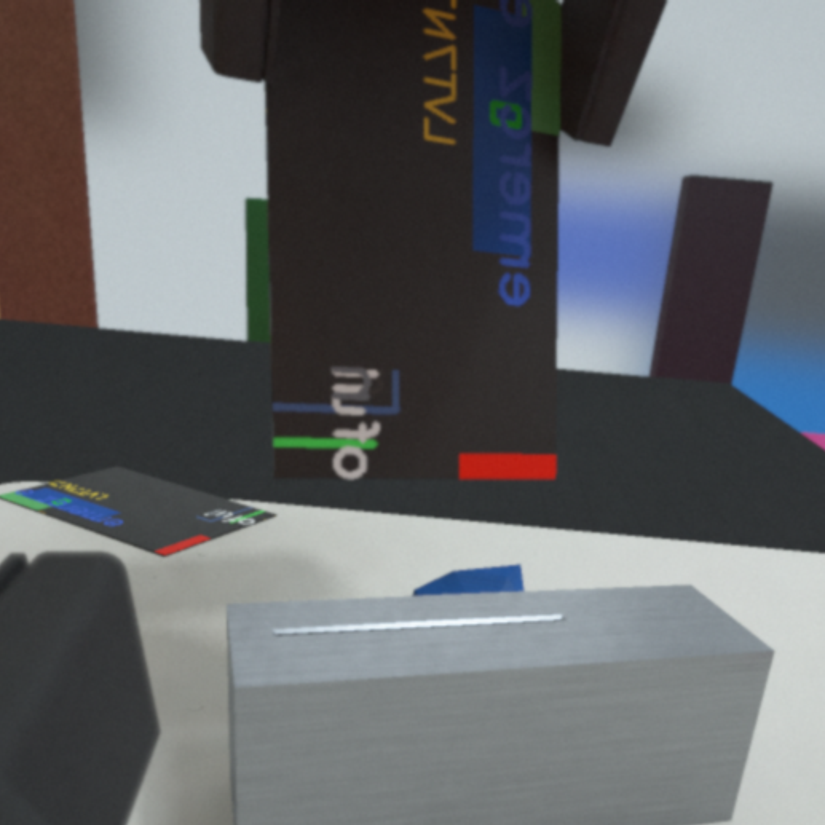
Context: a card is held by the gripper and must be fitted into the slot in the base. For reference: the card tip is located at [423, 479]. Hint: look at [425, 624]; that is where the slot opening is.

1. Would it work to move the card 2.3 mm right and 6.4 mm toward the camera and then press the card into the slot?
Not yet. Swing the card's top 4.5° right and 16.8° toward the camera, pivoting on its leading end. Roll it 7.4° clockwise, as seen from its top. Then make that move, and slide it straight in.
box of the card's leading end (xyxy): [281, 479, 549, 479]
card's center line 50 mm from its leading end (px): [422, 188]
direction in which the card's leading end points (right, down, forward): [0.00, 0.99, 0.11]
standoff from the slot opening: 25.8 mm
